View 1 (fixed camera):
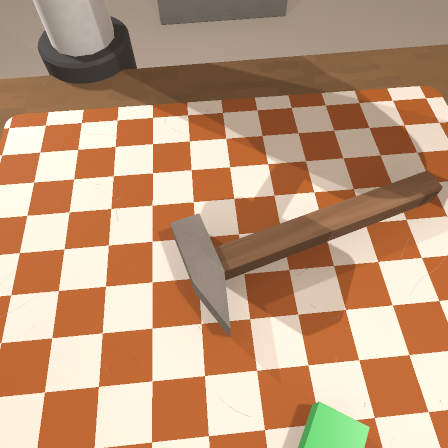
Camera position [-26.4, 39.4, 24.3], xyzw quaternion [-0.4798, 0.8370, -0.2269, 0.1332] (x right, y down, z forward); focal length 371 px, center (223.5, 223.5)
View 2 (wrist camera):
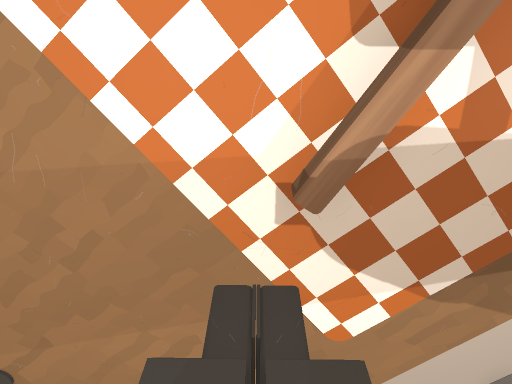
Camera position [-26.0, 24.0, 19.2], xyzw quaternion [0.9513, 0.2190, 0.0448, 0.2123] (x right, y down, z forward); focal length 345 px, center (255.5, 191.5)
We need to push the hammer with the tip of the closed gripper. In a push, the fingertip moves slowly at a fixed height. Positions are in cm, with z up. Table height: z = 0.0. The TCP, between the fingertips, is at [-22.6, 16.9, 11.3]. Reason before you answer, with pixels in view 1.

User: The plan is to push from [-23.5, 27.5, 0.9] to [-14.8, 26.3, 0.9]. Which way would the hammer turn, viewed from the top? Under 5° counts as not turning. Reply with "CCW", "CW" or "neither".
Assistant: Center of mass: [219, 259]
Path: [359, 293] to [297, 191]
Looking along the push, its line passes 7.7 cm right of the center of mass.
Pushing on the right turns it counterclockwise.
Answer: CCW
